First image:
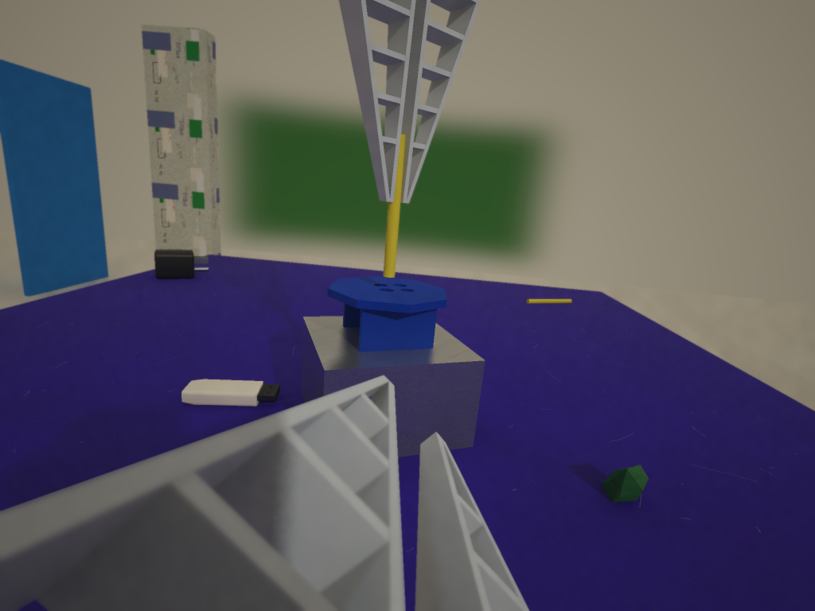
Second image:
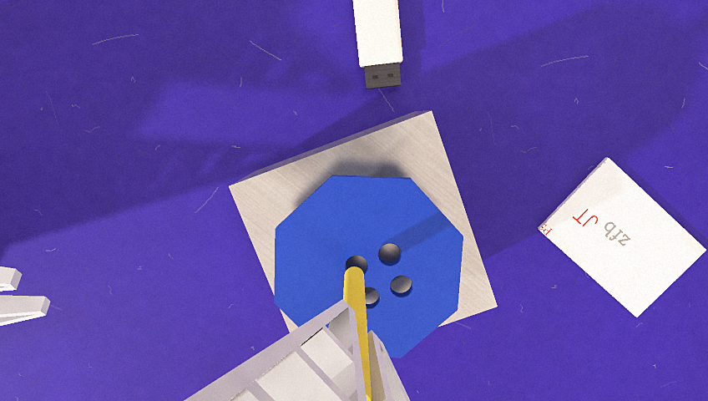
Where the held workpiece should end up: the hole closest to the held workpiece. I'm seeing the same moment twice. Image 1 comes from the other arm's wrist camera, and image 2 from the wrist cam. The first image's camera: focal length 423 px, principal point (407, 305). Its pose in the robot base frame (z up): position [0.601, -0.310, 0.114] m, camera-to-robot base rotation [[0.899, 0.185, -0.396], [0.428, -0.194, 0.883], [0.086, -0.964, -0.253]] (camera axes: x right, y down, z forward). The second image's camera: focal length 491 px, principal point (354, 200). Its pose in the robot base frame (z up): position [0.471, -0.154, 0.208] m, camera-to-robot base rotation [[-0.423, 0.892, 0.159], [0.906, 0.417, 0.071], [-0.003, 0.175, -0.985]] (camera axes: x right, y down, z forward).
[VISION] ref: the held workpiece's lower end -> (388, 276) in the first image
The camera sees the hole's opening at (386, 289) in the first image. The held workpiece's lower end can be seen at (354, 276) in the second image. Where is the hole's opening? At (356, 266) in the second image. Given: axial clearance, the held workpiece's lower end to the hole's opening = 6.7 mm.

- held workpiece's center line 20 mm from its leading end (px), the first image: (392, 233)
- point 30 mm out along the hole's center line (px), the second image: (356, 305)
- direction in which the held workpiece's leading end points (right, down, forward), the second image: [0.00, -0.17, 0.99]
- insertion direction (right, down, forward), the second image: [0.00, -0.17, 0.98]
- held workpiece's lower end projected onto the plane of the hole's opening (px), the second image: (354, 268)
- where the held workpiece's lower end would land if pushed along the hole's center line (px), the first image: (387, 290)

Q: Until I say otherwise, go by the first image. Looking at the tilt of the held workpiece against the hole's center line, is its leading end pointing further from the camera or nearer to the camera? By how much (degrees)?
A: 0°

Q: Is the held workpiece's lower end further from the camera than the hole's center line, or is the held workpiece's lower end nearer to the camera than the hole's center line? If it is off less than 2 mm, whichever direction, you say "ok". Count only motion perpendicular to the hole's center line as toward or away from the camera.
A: ok

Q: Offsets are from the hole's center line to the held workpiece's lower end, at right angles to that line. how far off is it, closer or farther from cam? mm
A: closer, 0.7 mm

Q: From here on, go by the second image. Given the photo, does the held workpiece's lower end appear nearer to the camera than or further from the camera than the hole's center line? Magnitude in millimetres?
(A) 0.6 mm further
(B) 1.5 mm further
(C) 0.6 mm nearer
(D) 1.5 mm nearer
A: A
